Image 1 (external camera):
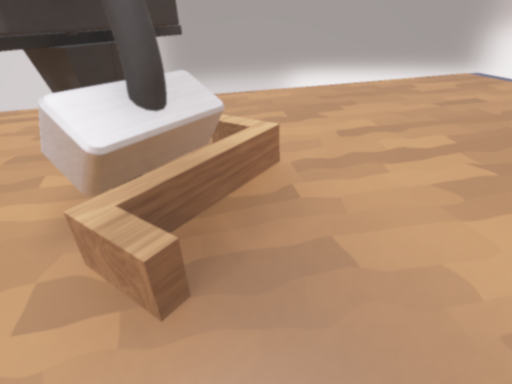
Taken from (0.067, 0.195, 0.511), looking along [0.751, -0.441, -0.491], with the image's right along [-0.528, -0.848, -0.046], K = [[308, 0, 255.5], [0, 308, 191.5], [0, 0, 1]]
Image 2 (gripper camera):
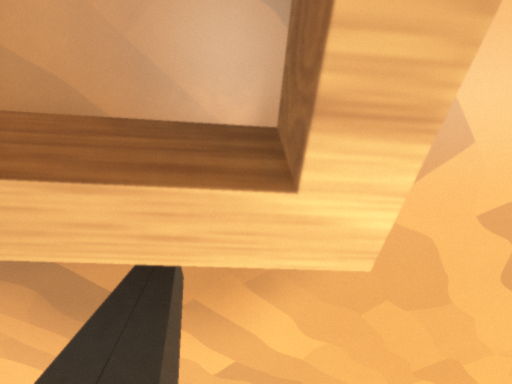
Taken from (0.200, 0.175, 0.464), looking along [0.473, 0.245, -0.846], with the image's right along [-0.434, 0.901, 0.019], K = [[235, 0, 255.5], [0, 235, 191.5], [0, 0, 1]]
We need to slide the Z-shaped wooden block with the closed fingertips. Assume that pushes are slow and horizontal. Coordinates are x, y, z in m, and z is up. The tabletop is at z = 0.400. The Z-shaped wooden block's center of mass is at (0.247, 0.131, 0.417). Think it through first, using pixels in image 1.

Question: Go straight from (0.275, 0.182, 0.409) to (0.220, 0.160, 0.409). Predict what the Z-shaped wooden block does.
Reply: Center of mass: (203, 179)
Path: (119, 194) to (177, 220)
Looking along the push, its line passes 0.037 m right of the center of mass.
Pushing on the right turns it counterclockwise.
Answer: It slides, and turns counterclockwise by about 15° (seen from above).
